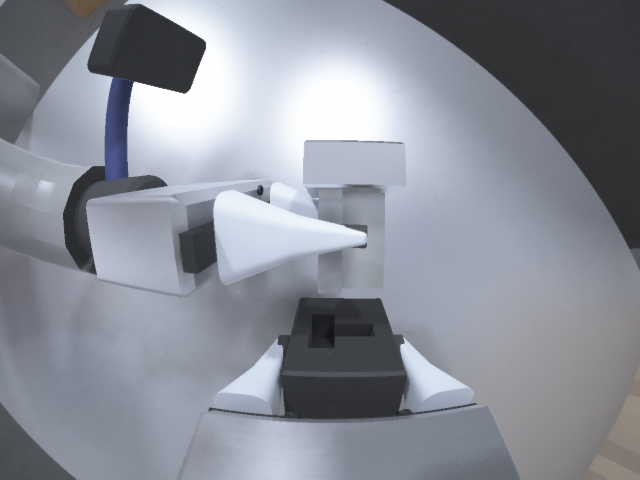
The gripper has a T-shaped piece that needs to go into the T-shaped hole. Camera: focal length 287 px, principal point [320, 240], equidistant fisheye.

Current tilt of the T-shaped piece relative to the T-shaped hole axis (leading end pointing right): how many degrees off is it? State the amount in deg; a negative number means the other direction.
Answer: 1

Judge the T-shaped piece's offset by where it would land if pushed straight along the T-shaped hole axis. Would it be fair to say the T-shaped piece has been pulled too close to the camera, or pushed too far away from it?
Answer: pushed

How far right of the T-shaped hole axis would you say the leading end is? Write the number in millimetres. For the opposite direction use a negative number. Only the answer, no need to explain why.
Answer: 3

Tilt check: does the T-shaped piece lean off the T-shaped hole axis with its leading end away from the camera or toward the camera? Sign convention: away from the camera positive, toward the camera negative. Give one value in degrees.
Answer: -12

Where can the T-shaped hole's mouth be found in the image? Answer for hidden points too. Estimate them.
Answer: [341, 329]

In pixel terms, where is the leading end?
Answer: [350, 286]

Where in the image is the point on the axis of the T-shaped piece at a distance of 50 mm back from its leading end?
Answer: [351, 163]

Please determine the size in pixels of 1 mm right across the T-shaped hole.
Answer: 2.3

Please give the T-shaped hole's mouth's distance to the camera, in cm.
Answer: 12.5 cm

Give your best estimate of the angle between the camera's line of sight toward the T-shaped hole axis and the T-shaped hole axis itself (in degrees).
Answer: 58°

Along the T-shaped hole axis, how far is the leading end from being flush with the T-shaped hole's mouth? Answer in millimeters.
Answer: 20 mm

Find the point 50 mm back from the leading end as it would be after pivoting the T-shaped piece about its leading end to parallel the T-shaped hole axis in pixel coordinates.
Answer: [353, 159]

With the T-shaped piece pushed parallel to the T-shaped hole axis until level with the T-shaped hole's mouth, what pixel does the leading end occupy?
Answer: [348, 328]
